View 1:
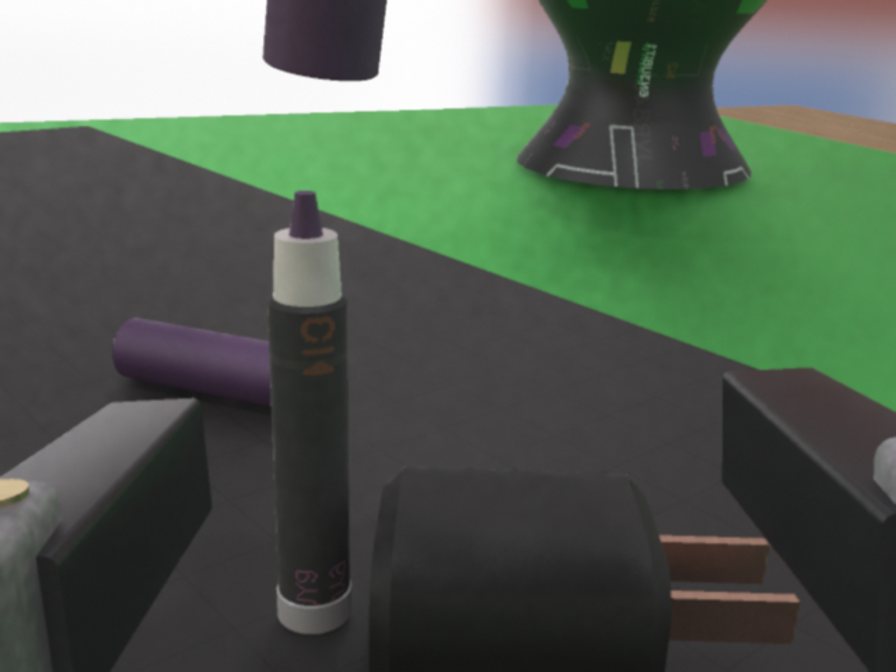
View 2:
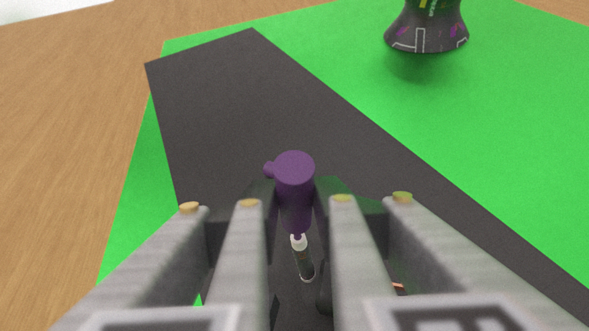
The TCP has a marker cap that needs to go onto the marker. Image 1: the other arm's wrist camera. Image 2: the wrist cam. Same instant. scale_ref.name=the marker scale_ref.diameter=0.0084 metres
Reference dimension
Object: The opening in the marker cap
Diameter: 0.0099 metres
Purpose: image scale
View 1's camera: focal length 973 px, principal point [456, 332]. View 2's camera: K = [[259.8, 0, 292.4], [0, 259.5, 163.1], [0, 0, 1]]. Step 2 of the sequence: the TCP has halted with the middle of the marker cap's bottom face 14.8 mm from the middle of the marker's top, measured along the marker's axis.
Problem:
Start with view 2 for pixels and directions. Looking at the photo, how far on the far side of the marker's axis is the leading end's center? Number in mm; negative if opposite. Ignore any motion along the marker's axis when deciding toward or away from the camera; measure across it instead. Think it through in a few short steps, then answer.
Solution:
View 2: leading end at [296, 220], marker at [296, 231]
View 1: leading end at [320, 68], marker at [305, 192]
Let g be the gap along the axis, d the offset away from view 2's camera, and s the offset to the right in view 2
s ≈ 1.4 mm
In view 2 it looks 4.6 mm out along the axis: 0.47 g + 0.88 d - 0.01 s = 4.6
In view 1 it looks 13.9 mm out along the axis: 0.98 g + 0.21 d + 0.06 s = 13.9
Solving: g = 14.7 mm, d = -2.6 mm
Answer: -2.6

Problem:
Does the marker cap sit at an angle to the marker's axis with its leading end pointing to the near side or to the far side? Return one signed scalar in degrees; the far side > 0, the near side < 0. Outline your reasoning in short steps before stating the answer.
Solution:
If it were straight, the marker cap would be seen about 30° from end-on
It's seen about 23° from end-on
Its top leans 30 - 23 = 7° to the near side, so its leading end points to the far side
Answer: 7

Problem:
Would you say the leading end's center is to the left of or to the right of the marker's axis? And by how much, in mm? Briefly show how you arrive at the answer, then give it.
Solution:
Leading end at [296, 220], marker at [296, 231]
Gap along the axis ≈ 14.8 mm
Pushed straight on, it lands at [300, 235]
Its miss has a component of 2.9 px right
Scale that way ≈ 2.06 px/mm
Offset = 2.9 / 2.06 = 1.4 mm
Answer: 1.4 mm right

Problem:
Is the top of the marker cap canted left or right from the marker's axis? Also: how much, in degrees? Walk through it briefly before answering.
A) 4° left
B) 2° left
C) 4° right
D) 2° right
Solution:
Leading end at [296, 220]
30 mm back along its center line: [294, 185]
If it were straight, that would be at [286, 178]
The difference has a component of 6.5 px right
At about 2.84 px/mm, that's 6.5 / 2.84 = 2.3 mm
Its top leans asin(2.3 / 30) = 4° that way, so its leading end points left
Answer: C

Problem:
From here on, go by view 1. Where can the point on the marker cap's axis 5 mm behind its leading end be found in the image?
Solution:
[325, 22]

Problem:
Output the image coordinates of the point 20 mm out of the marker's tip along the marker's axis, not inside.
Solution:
[301, 17]

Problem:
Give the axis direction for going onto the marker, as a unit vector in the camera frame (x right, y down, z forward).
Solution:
[-0.03, 0.94, 0.35]

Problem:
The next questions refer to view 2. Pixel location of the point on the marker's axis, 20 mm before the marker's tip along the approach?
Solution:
[290, 210]

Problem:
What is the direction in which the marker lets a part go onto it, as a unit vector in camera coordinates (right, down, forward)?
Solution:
[0.14, 0.66, 0.74]

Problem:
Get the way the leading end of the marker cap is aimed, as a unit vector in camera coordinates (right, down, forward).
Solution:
[0.03, 0.58, 0.81]

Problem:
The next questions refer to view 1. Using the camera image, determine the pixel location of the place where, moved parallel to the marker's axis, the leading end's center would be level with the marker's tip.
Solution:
[323, 196]

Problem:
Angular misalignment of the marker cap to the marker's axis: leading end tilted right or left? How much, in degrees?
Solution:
6° left

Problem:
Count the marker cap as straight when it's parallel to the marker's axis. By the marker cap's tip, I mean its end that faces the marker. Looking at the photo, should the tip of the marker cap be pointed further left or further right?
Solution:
It should be pointed further right.
